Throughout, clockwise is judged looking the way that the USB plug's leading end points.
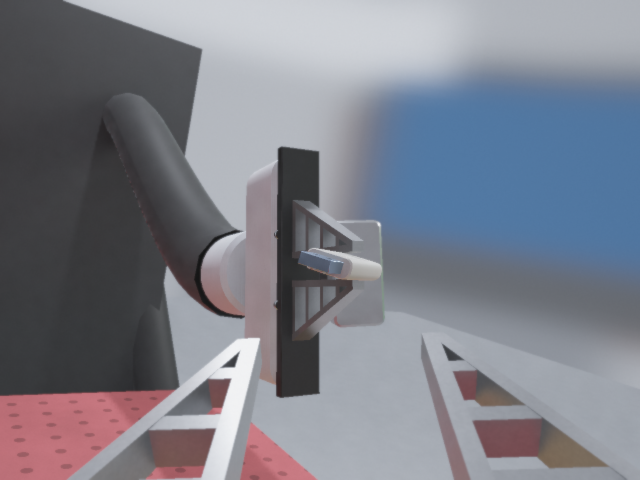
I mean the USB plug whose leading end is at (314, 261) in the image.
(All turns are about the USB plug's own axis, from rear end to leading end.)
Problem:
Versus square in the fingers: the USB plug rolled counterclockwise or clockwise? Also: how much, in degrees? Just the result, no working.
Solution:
18 degrees counterclockwise

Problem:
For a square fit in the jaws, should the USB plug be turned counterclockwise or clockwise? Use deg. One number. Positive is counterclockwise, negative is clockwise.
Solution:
-18
